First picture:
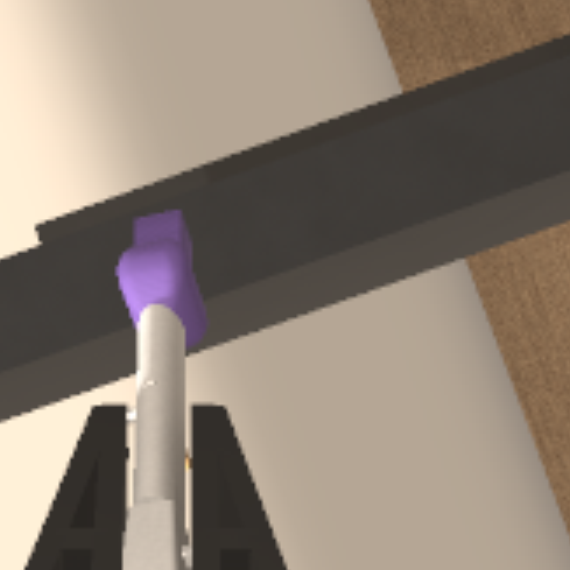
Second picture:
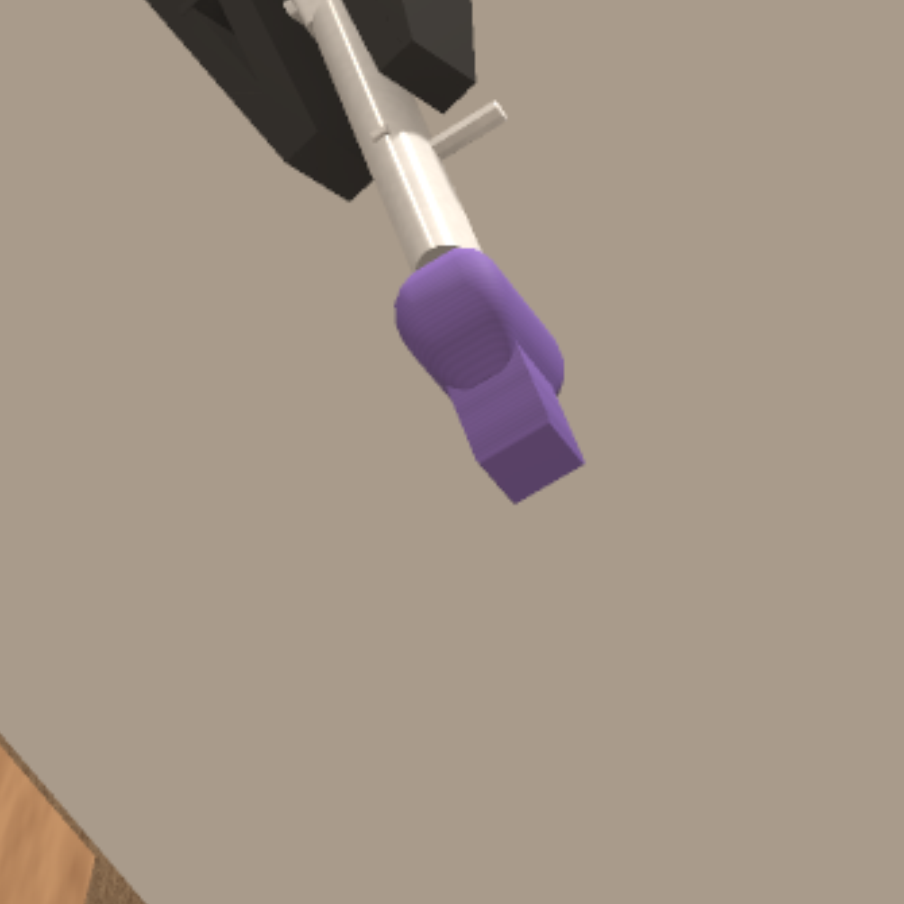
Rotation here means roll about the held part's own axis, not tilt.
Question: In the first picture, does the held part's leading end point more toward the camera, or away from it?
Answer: away
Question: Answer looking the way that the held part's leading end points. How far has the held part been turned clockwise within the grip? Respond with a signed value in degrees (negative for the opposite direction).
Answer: -15.2
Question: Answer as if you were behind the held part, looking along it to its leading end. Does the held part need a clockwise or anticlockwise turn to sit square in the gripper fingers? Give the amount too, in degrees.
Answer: clockwise, 15.2°
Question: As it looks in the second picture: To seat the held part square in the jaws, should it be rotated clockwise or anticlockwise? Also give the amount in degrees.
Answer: anticlockwise, 15.2°
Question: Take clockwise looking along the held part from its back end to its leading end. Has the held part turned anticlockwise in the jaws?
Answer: yes
